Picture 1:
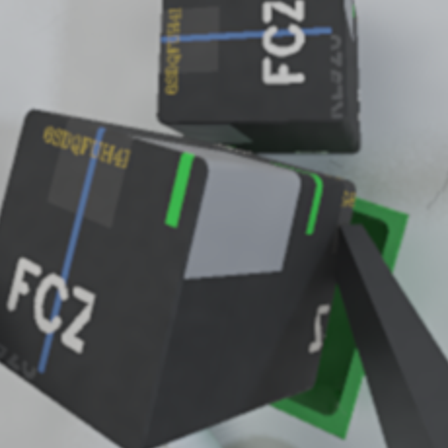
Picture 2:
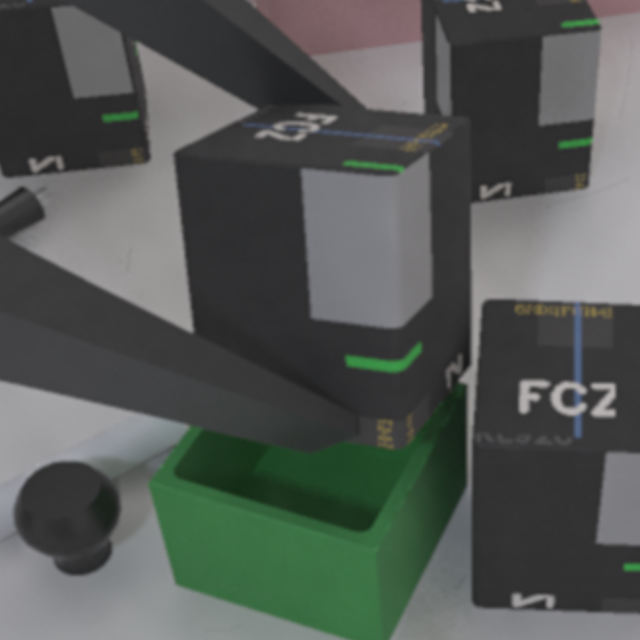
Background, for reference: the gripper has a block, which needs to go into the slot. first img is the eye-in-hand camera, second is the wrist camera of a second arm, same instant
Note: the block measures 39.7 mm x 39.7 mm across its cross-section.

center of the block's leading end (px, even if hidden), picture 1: [249, 253]
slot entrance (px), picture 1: [270, 282]
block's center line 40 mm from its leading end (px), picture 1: [116, 258]
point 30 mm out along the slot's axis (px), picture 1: [239, 290]
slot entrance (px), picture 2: [314, 430]
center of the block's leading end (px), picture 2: [343, 390]
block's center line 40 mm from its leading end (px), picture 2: [332, 186]
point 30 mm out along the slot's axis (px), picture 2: [299, 314]
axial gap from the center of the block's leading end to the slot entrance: 8.4 mm
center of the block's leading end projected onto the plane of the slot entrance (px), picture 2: [346, 420]
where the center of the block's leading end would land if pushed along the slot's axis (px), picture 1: [257, 253]
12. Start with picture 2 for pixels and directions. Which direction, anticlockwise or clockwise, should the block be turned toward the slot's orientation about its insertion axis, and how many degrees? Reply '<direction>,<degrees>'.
clockwise,3
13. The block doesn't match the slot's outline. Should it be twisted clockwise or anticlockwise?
clockwise
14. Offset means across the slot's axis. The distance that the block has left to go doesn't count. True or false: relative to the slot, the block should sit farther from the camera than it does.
False
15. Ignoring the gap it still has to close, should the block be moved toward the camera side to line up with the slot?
Yes
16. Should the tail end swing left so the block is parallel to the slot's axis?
yes
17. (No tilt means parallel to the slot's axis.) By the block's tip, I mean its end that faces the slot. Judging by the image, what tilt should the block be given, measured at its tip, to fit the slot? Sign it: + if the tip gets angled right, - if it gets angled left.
2°
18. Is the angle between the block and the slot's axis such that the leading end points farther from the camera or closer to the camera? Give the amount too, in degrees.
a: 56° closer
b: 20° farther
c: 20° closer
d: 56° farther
c
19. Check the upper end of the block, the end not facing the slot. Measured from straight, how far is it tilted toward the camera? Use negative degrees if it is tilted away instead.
-20°
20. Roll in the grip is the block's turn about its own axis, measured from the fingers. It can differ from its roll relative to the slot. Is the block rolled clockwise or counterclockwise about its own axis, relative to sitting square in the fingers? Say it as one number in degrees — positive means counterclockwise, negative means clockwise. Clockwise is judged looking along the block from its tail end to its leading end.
-19
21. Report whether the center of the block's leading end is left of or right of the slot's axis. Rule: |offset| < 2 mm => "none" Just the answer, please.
right
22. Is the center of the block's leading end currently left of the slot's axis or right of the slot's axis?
right
